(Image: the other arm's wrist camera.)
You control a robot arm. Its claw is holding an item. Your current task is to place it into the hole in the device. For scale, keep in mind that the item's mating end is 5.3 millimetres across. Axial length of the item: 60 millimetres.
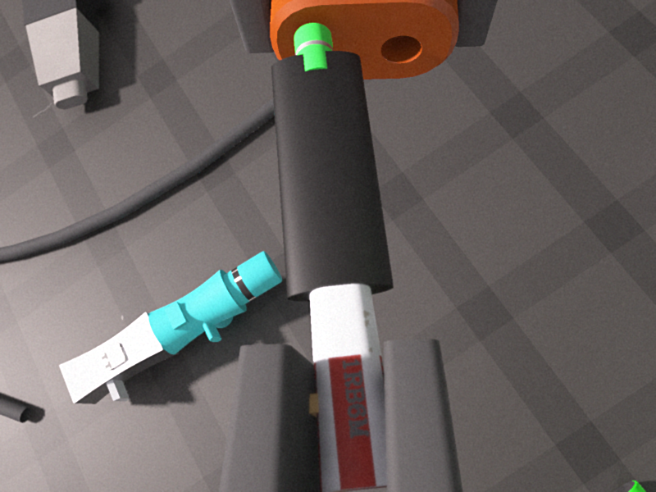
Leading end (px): (312, 36)
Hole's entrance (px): (401, 49)
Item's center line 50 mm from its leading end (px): (350, 387)
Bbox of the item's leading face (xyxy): [294, 22, 331, 49]
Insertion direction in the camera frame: [0.01, -0.93, 0.37]
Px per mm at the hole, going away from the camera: 4.5
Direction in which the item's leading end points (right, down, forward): [-0.09, -0.91, 0.40]
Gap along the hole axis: 1.6 mm
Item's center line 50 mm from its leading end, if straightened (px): (302, 391)
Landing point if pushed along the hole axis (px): (313, 27)

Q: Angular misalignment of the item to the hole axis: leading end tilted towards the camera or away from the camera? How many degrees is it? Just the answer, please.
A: Away, 2 degrees

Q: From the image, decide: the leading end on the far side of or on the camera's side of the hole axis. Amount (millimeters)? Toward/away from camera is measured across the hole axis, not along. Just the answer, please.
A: Camera's side, 5.3 mm

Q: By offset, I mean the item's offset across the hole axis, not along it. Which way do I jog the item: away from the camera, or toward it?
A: away

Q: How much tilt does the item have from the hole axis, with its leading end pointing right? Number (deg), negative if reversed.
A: -6
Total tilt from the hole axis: 6 degrees
